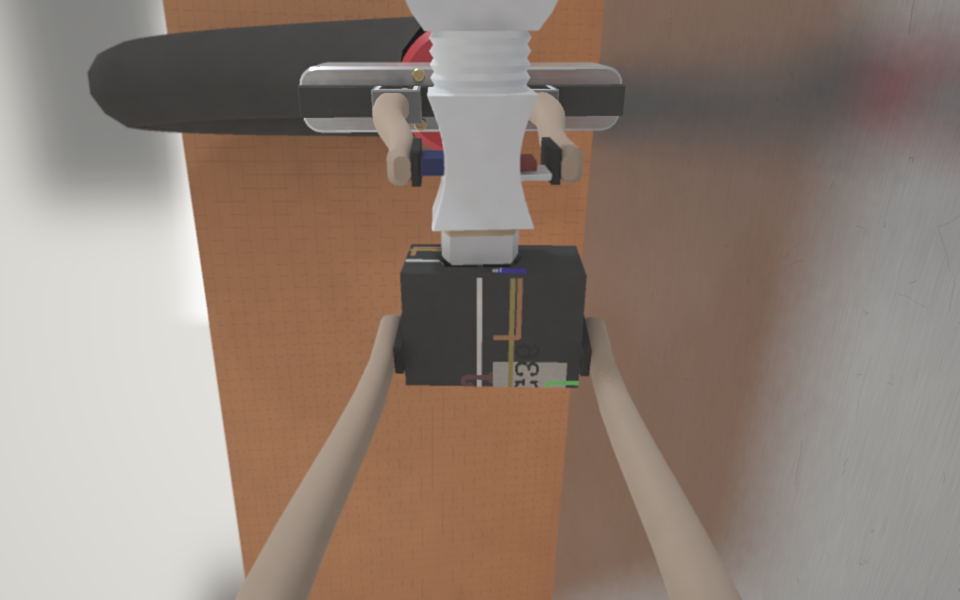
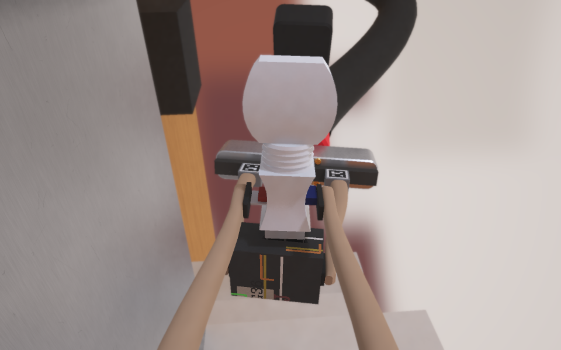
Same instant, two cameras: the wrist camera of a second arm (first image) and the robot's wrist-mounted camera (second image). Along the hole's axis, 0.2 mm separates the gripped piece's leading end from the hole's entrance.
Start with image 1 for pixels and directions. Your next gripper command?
Twist the gripped piece 5.0° clockwise, as seen from its tail end. Then slide it straight in.
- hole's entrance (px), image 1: (479, 261)
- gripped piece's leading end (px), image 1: (480, 260)
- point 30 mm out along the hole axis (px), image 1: (479, 125)
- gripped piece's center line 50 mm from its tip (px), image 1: (480, 19)
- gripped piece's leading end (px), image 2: (284, 235)
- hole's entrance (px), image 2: (285, 235)
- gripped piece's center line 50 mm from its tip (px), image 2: (288, 133)
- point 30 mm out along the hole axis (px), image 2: (287, 178)
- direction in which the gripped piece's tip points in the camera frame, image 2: [-0.02, 0.85, 0.52]
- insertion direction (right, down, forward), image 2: [-0.02, 0.85, 0.52]
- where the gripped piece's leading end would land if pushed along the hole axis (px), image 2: (284, 235)
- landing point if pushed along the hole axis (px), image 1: (480, 261)
